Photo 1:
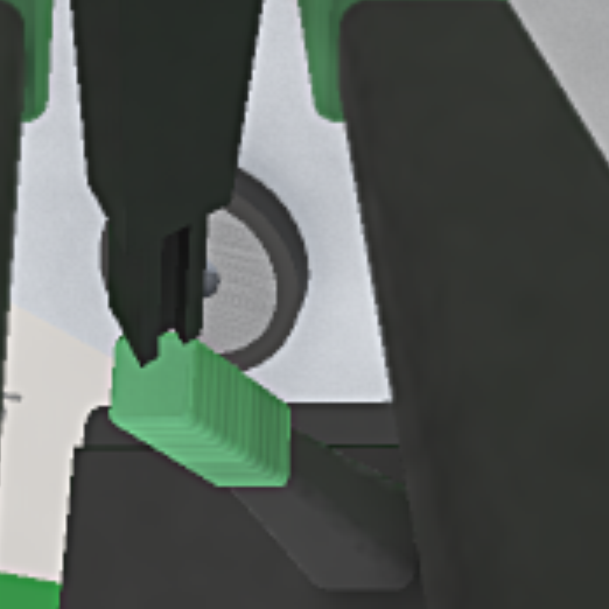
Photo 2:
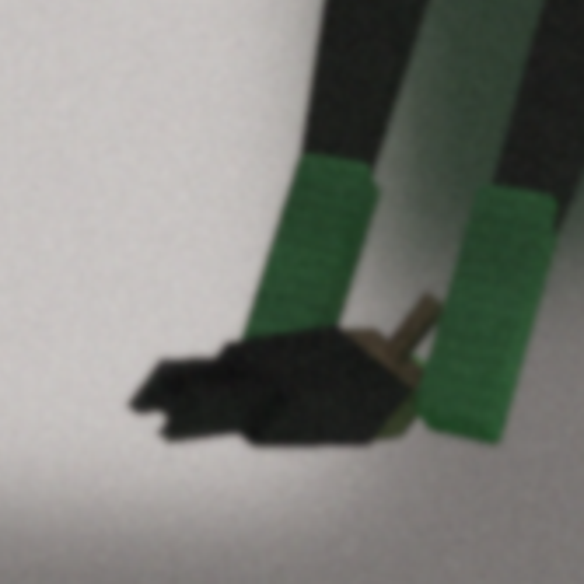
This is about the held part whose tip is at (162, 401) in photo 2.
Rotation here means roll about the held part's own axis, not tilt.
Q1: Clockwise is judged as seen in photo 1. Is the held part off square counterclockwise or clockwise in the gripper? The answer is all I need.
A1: counterclockwise
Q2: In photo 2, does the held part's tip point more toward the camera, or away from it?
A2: toward
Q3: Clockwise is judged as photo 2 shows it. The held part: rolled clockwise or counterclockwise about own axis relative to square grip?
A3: clockwise
